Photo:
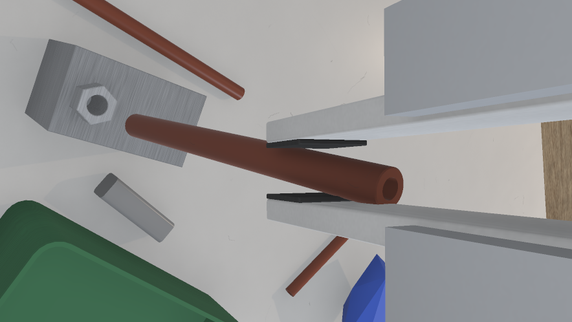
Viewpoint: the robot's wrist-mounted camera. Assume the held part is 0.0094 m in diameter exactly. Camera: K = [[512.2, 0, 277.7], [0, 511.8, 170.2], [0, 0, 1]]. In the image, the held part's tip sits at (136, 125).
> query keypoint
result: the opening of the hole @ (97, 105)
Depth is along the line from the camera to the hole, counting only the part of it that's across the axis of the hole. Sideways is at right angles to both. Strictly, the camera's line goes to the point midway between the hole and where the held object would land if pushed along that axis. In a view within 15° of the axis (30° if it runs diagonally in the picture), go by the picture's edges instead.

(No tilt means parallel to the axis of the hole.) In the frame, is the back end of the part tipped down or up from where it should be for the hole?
up
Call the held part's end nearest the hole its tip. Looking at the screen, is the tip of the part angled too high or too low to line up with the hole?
Too low
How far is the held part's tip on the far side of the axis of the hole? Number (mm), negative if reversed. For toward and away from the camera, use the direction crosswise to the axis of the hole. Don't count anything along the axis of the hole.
1.3
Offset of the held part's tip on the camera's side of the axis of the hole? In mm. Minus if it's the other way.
-1.3
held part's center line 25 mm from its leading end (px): (164, 132)
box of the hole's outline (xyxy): [86, 94, 107, 115]
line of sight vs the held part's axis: 24°
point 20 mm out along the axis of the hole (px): (112, 112)
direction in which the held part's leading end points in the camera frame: [-0.63, -0.17, 0.76]
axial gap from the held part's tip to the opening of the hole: 45.2 mm
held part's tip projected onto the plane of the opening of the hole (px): (99, 107)
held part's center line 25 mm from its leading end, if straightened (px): (162, 138)
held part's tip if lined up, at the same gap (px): (133, 123)
